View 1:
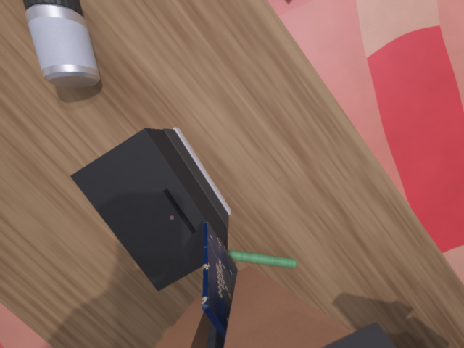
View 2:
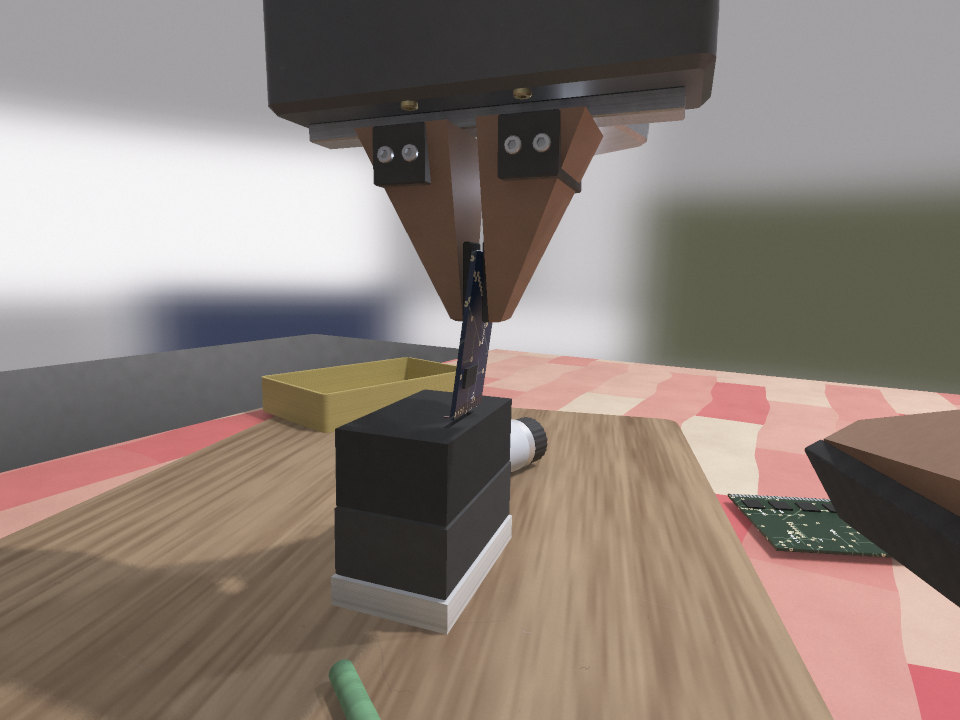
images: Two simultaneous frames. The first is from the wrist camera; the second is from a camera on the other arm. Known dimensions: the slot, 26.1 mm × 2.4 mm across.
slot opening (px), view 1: [179, 212]
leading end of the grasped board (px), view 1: [220, 243]
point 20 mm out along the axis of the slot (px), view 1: [168, 230]
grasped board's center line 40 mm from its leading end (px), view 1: [229, 305]
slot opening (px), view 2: [457, 418]
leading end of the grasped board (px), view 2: [466, 411]
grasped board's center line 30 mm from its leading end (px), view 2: [478, 323]
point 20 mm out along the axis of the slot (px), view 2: [458, 367]
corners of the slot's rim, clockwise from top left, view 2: [441, 427], [467, 410], [472, 411], [447, 427]
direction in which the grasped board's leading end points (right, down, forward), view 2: [-0.14, 0.97, 0.20]
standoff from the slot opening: 9.0 mm
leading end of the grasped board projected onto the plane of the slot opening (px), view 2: [465, 437]
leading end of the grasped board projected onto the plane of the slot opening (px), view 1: [221, 234]
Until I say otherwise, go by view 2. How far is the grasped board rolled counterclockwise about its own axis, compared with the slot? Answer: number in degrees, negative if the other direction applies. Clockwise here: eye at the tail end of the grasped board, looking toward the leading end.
0
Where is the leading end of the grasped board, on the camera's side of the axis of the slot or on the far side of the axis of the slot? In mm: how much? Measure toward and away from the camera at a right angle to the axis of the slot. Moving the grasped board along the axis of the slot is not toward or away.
camera's side, 23.2 mm
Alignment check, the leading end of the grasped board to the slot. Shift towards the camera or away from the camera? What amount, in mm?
away, 23.2 mm
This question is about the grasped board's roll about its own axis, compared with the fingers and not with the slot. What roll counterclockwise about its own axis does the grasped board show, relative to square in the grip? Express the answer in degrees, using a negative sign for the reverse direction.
0
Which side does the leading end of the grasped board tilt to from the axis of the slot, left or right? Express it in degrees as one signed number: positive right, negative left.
-6
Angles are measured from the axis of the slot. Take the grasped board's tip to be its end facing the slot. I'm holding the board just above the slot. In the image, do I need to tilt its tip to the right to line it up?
Yes
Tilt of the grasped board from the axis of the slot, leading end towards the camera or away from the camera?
away
